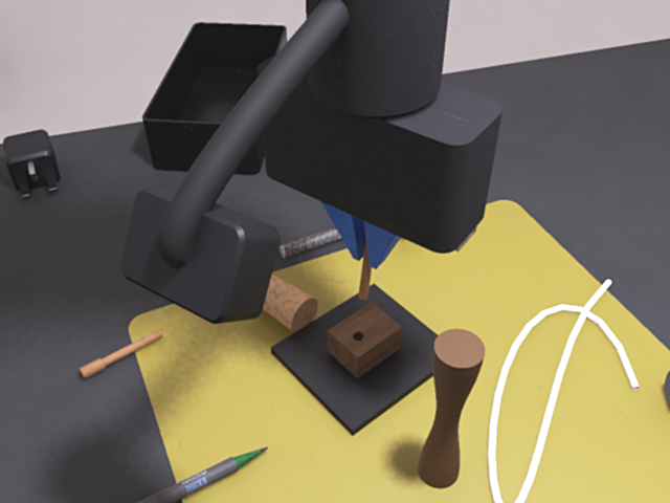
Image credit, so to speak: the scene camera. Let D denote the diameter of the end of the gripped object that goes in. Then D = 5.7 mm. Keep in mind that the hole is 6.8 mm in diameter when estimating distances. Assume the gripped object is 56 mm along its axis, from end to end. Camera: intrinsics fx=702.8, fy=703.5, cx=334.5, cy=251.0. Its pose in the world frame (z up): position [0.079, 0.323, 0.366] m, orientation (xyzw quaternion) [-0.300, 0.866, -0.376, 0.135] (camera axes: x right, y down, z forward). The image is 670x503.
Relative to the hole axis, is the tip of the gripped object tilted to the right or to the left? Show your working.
Tip at [362, 296]
30 mm back along its center line: [368, 257]
If it were straight, that would be at [364, 259]
The difference has a component of 4.4 px to the right
At about 1.79 px/mm, that's 4.4 / 1.79 = 2.5 mm
Its tail end leans asin(2.5 / 30) = 5° that way, so its tip points to the left
Answer: left

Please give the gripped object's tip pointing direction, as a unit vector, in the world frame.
[0.03, 0.10, -0.99]

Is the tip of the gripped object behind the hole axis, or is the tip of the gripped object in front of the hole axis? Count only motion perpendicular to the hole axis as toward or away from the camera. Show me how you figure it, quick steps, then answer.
Tip at [362, 296], hole at [358, 335]
Gap along the axis ≈ 39.1 mm
Pushed straight in, it lands at [361, 339]
Its miss has a component of 3.7 px toward the viewer
Scale that way ≈ 1.23 px/mm
Offset = 3.7 / 1.23 = 3.0 mm
Answer: in front

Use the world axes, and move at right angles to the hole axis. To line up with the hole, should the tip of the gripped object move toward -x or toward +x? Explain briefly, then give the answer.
Move to the right ≈ -2.2 mm, along [-0.81, -0.59, 0.00]
Move away from the viewer ≈ 3.0 mm, along [0.59, -0.81, 0.00]
x: -2.2 × -0.81 + 3.0 × 0.59 = 3.6 mm
Answer: +x

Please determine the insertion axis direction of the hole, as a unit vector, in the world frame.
[0.00, 0.00, -1.00]

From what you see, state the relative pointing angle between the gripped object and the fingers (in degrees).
6

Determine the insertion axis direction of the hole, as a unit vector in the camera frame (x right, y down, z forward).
[0.01, 0.73, 0.68]

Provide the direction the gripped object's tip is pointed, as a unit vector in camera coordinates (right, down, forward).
[-0.08, 0.77, 0.63]

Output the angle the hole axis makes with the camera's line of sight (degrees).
40

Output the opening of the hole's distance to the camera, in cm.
44.6 cm
